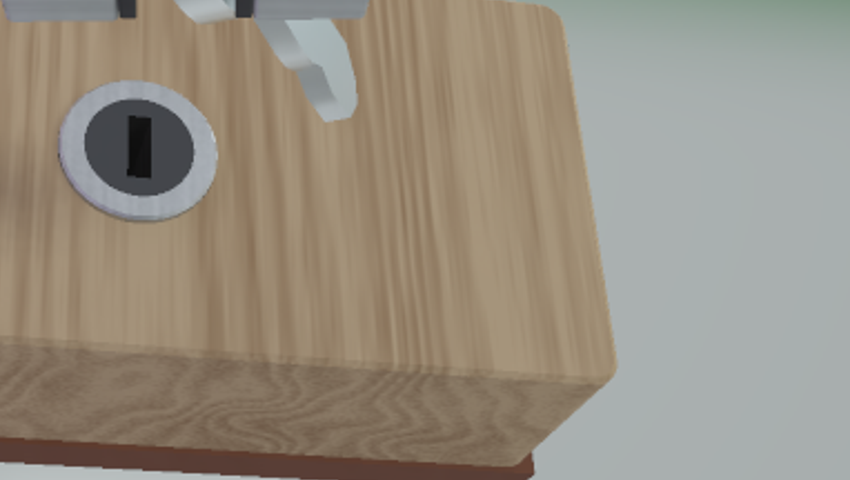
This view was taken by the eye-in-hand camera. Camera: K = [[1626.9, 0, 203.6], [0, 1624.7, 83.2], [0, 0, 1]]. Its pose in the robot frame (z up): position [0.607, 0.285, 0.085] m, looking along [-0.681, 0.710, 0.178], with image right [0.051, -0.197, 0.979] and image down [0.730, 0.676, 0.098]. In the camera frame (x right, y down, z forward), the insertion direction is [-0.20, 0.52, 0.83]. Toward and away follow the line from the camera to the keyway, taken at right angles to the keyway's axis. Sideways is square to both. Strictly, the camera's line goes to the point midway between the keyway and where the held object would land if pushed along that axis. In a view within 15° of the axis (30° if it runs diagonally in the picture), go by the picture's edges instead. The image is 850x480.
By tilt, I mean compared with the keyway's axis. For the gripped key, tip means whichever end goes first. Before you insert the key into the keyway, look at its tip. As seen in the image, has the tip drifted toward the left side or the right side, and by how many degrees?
The right side, 29 degrees

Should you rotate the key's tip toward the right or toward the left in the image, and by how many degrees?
Toward the left, 29°

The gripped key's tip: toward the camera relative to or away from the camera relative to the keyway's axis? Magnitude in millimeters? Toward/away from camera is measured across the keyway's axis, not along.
toward, 10.9 mm

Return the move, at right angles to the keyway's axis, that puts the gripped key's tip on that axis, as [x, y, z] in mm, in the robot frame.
[-16.9, -3.3, -14.5]

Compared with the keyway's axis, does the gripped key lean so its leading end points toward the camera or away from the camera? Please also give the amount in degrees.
away, 18°

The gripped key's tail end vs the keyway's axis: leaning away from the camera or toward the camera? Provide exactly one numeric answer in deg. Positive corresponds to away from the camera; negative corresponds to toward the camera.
-18

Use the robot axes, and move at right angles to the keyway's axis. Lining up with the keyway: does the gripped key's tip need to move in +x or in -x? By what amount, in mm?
-x, 16.9 mm

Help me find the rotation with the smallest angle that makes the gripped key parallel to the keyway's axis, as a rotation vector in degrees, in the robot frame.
[-33, -6, -4]

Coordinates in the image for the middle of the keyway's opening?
[139, 146]

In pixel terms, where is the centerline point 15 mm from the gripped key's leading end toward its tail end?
[298, 30]

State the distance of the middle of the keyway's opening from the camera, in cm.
21.6 cm

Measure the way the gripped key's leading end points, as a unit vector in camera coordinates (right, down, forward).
[0.37, 0.43, 0.82]

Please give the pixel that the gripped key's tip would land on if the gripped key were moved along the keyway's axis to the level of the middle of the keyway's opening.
[249, 273]

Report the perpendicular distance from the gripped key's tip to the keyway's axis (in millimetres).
22.5 mm
